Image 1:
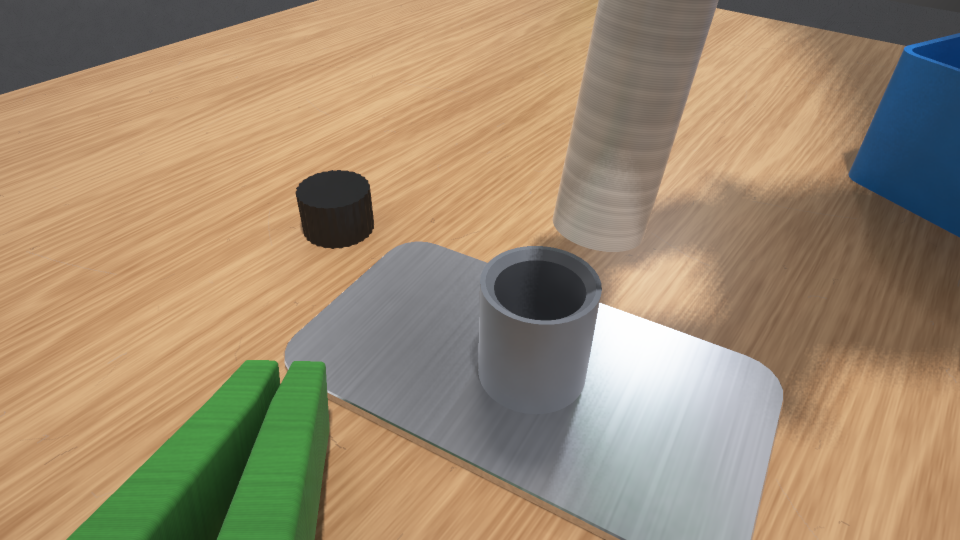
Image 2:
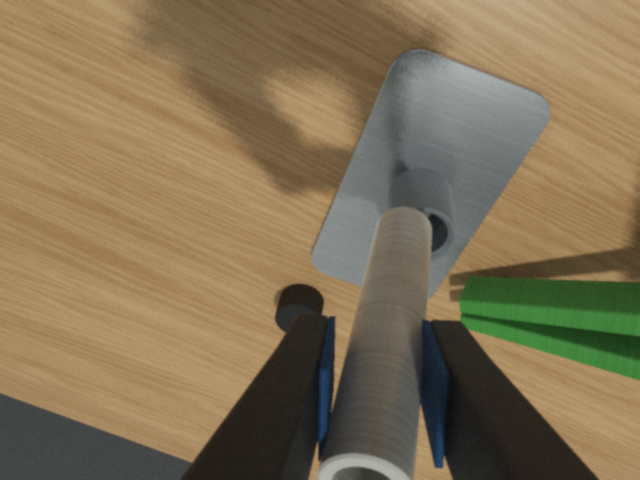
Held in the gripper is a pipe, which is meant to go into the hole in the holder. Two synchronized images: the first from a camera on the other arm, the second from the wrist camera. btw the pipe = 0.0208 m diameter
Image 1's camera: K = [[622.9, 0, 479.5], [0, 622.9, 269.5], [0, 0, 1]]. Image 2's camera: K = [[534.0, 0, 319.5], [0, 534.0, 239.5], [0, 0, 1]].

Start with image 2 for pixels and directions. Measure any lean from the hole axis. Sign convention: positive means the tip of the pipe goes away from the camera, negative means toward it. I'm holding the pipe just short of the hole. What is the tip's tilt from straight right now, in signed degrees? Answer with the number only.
5
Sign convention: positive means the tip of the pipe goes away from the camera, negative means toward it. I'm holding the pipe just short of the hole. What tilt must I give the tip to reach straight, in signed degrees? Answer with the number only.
-5
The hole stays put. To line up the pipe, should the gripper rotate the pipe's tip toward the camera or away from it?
Rotate the tip 5° toward the camera.
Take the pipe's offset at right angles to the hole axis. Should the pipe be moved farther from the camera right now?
Yes
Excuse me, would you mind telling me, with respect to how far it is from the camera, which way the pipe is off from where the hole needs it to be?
Too near the camera
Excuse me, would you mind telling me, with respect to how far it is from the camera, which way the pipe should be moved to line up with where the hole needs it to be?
Farther from the camera
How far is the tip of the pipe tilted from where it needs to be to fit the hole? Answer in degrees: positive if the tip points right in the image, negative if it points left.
+4°
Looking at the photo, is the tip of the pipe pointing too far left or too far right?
It's pointing too far right.
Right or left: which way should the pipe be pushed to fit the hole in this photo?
It should be pushed to the right.
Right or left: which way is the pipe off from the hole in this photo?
It's off to the left.
